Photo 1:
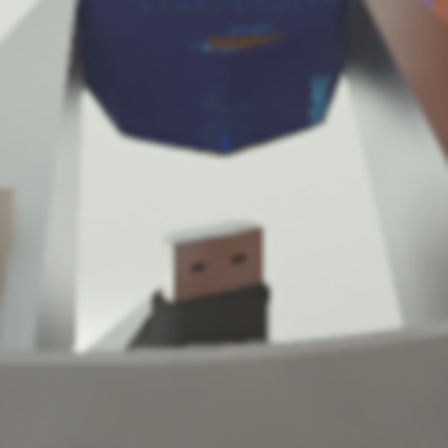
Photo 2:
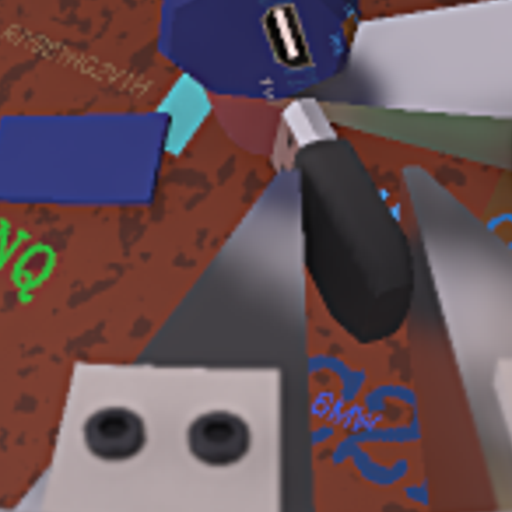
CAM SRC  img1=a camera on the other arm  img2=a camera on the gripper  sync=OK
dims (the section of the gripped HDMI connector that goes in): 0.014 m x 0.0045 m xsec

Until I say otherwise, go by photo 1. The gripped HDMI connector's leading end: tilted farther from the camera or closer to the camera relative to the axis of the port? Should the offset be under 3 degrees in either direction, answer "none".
farther
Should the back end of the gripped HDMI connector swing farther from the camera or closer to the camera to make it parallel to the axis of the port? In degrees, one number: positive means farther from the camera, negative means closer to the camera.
+21
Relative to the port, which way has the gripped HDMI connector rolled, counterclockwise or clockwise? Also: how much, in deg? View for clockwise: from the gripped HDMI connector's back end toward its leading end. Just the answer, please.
clockwise, 25 degrees
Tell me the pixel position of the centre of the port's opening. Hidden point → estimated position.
(215, 112)
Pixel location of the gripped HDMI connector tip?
(210, 230)
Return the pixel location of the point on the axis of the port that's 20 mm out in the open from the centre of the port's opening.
(215, 229)
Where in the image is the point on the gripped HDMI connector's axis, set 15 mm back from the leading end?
(210, 325)
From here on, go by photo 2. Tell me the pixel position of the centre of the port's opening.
(286, 38)
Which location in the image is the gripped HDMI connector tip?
(290, 133)
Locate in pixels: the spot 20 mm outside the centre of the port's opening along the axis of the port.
(287, 138)
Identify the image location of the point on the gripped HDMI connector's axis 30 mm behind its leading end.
(377, 294)
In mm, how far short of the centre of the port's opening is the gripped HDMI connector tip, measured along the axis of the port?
19.6 mm
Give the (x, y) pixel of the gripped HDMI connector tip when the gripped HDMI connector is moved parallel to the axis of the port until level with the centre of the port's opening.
(289, 35)
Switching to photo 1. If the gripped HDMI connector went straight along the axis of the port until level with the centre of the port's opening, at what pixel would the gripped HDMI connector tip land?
(211, 114)
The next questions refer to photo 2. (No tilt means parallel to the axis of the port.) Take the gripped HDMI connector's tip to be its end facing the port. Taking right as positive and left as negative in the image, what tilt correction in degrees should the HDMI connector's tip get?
20°
